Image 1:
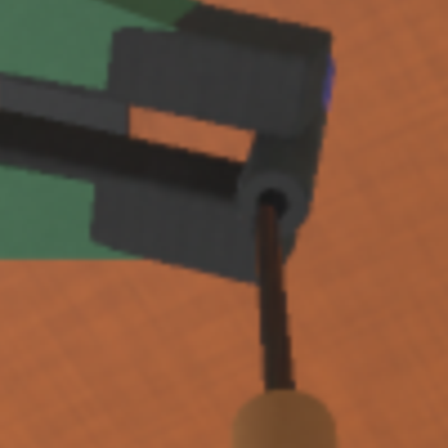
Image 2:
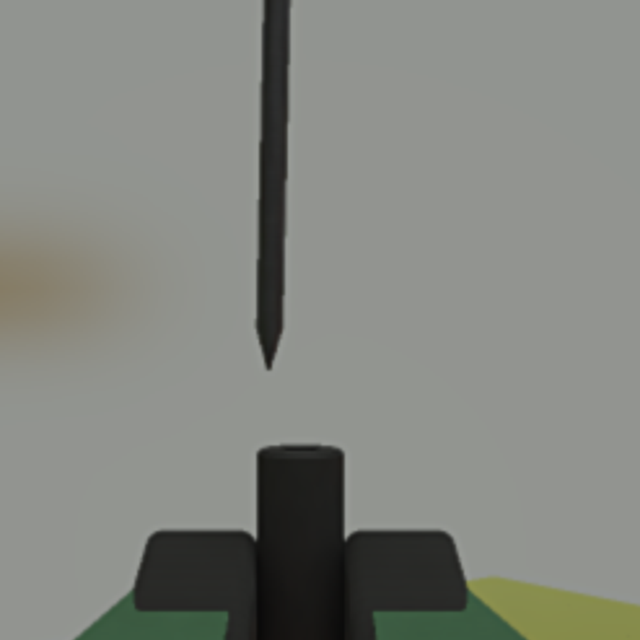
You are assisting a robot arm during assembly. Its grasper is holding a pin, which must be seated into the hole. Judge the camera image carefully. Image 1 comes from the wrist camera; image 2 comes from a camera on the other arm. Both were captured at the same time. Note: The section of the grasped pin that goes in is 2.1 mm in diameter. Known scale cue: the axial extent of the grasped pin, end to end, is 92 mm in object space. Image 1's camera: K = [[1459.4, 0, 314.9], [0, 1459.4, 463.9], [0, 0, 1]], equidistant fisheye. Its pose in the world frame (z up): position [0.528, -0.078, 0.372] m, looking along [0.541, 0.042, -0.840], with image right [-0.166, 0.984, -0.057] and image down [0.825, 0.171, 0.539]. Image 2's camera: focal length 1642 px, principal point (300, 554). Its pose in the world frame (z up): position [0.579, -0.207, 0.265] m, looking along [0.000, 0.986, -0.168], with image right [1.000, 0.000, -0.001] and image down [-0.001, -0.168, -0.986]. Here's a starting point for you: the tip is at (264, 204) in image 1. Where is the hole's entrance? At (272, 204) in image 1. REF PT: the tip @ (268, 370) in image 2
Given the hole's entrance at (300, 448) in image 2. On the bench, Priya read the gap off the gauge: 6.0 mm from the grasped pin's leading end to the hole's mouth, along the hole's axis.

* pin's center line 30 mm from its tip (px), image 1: (279, 392)
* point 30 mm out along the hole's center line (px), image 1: (234, 364)
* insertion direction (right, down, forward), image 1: [0.06, -0.54, 0.84]
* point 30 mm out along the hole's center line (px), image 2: (300, 44)
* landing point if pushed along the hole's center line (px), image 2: (268, 449)
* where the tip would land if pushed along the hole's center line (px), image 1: (271, 178)
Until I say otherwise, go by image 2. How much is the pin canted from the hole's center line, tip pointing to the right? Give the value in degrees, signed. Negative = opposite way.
-1.4
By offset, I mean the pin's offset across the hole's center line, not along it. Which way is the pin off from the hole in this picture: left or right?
left
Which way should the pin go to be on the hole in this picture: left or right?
right
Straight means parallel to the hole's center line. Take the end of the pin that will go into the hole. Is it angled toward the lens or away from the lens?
Toward the lens
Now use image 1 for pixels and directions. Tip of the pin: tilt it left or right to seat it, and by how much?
Right by 7.8°
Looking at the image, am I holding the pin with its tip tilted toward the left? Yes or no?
Yes
